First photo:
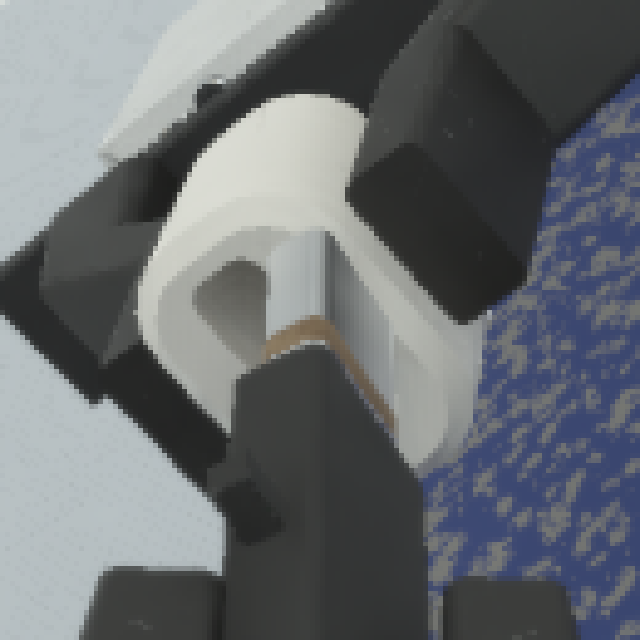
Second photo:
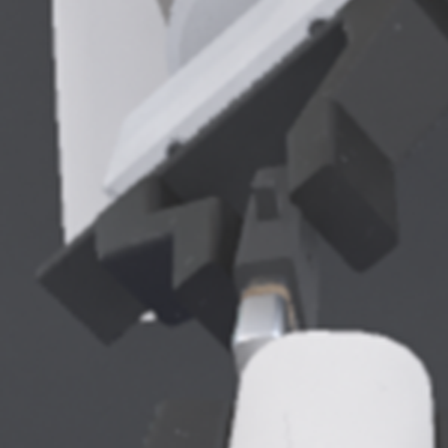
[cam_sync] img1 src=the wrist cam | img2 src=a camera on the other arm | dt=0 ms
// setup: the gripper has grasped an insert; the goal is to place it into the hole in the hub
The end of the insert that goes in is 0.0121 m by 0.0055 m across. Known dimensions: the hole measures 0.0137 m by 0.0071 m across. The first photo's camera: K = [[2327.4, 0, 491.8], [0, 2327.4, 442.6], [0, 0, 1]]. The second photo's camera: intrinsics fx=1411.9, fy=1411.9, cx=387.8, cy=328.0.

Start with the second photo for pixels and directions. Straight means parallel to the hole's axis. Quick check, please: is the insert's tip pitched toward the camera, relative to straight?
Yes
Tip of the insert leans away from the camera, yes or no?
No
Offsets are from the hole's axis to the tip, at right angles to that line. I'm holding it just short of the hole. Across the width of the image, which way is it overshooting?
To the left.
